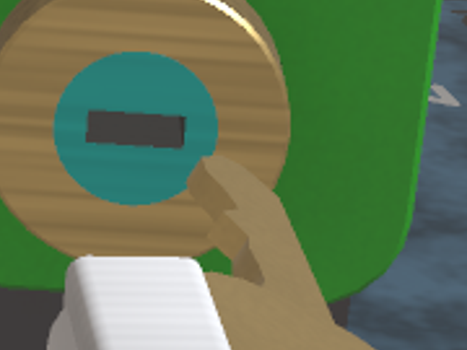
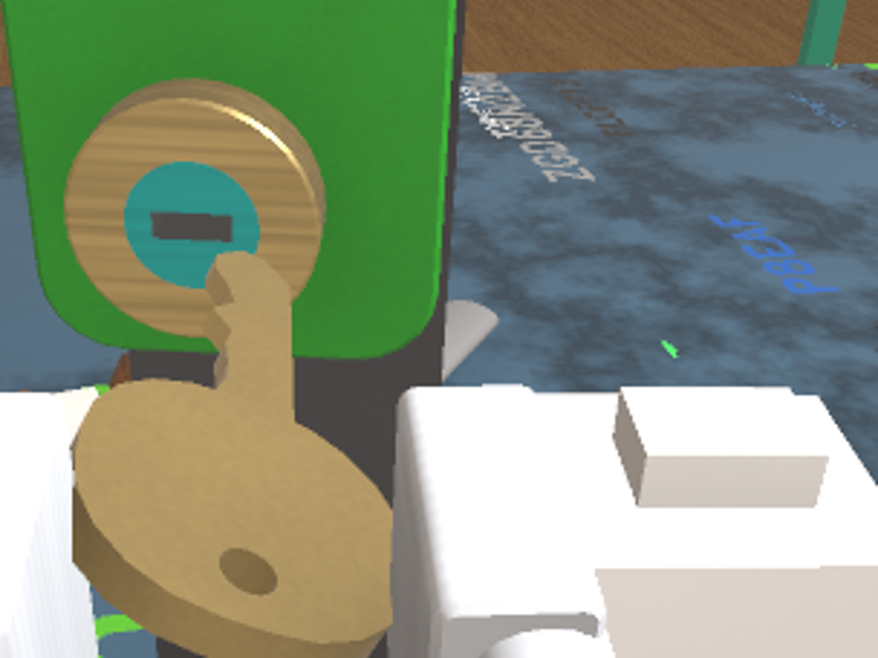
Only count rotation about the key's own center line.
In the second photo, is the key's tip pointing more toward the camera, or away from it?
Away
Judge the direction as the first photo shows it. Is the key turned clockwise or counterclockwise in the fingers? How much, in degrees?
27° clockwise
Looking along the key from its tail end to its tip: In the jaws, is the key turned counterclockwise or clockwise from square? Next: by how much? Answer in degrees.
27° clockwise
